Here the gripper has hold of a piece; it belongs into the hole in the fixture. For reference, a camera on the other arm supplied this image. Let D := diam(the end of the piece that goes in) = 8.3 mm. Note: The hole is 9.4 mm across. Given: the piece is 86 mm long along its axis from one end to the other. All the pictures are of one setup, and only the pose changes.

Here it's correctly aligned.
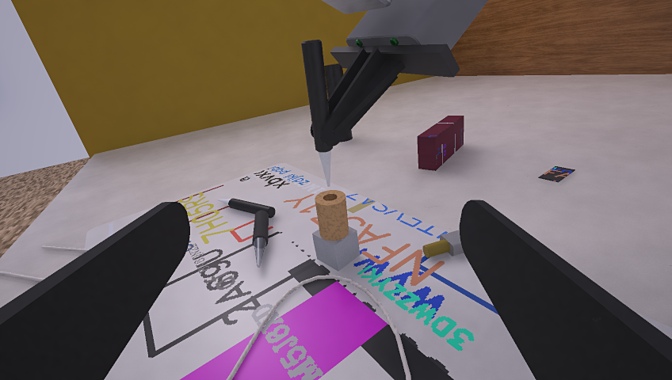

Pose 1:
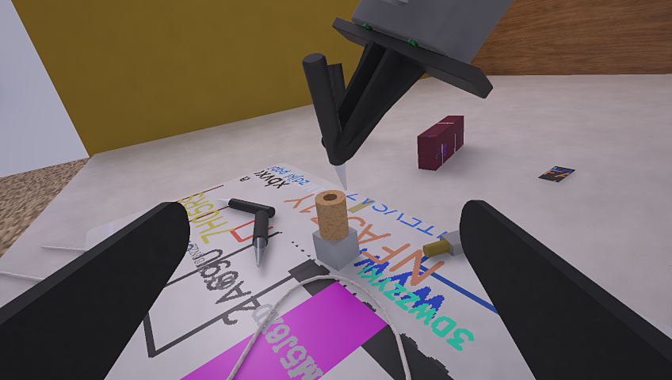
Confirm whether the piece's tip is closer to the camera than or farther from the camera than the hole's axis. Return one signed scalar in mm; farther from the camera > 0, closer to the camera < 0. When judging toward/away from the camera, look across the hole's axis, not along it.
-5.1

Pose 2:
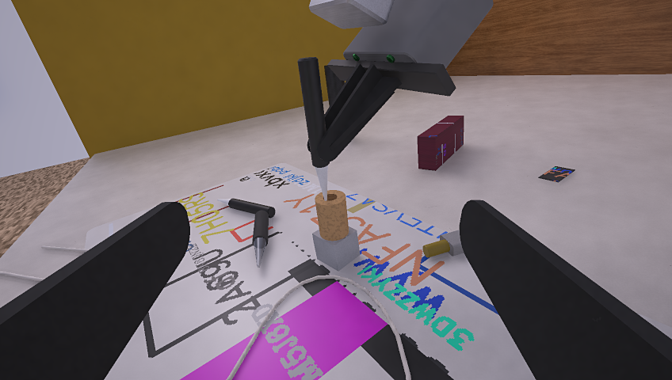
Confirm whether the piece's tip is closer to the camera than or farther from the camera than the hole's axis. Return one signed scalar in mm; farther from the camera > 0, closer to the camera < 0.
-4.0

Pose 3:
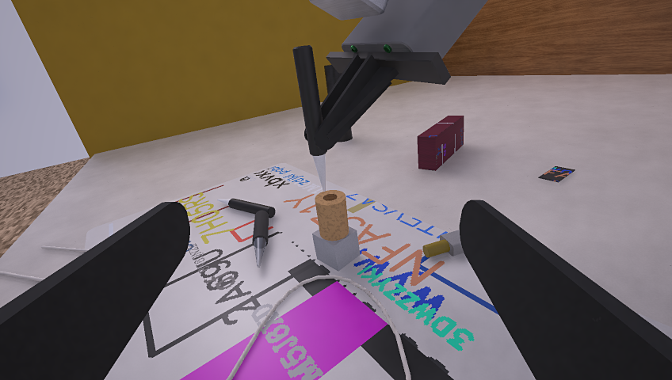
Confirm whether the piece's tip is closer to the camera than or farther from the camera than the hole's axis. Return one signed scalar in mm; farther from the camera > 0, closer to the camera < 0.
-1.6

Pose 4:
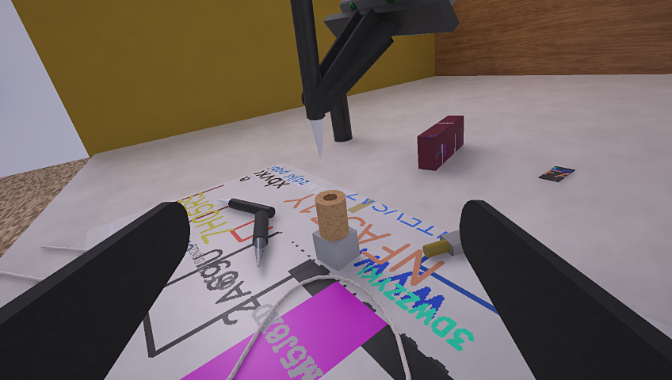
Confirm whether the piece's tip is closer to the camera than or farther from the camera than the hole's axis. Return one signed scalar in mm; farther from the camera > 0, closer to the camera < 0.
-1.1

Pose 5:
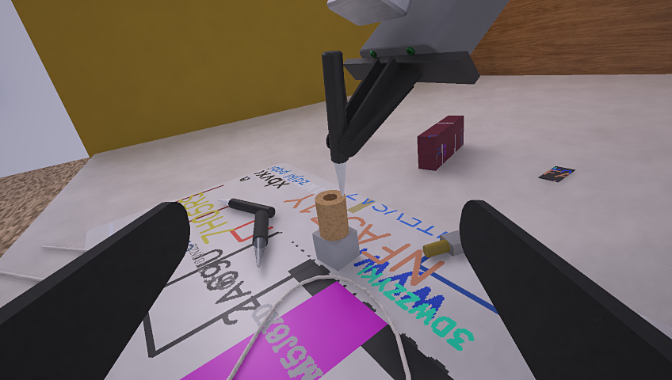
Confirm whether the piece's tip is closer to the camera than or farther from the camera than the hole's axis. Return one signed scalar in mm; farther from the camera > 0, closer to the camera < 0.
-4.2

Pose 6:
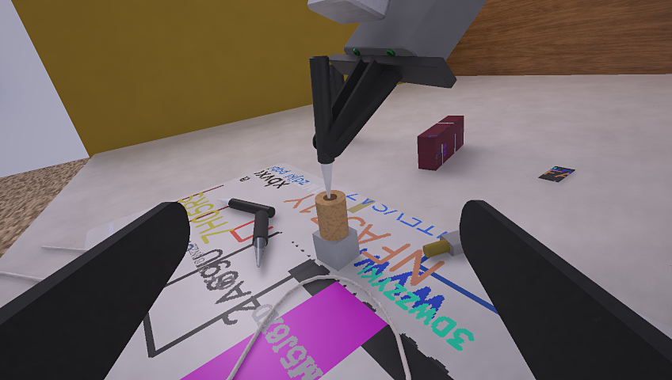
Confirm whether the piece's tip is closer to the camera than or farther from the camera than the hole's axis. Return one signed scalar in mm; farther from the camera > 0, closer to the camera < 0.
-1.2
